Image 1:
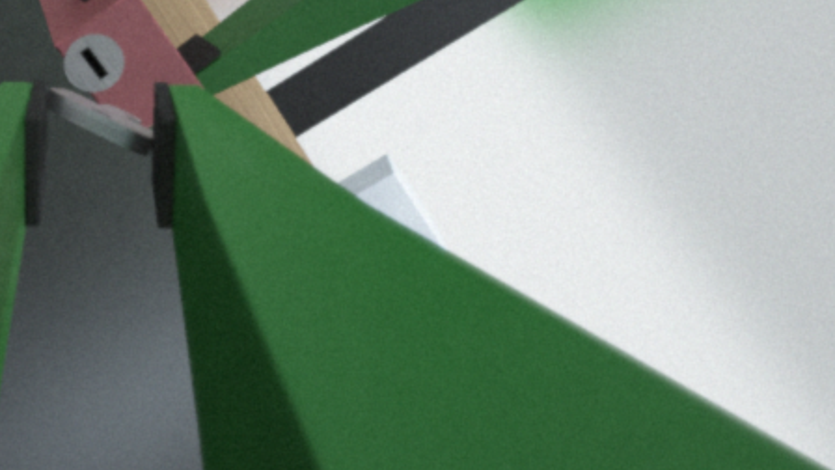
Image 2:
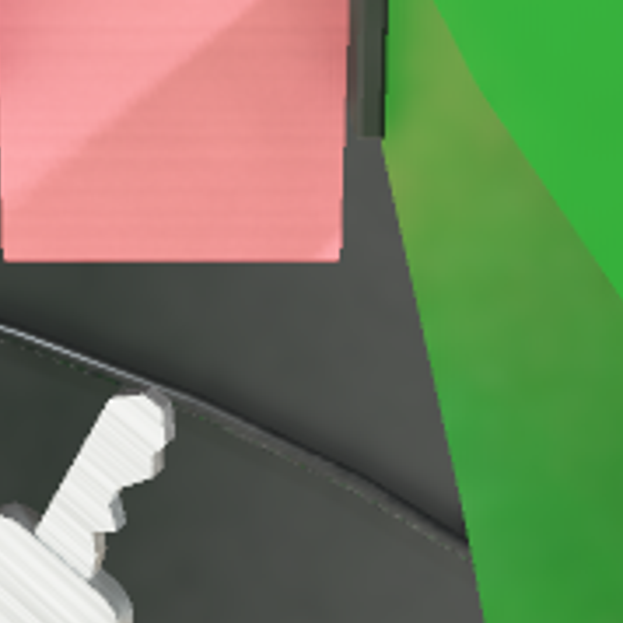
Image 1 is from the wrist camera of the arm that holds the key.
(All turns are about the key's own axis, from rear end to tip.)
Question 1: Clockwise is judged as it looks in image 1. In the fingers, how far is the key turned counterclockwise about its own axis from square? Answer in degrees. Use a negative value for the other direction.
-24.9
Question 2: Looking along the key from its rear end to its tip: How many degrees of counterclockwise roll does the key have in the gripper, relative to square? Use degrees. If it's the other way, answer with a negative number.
-24.9
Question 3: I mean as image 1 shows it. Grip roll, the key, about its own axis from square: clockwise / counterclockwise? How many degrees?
24.9° clockwise
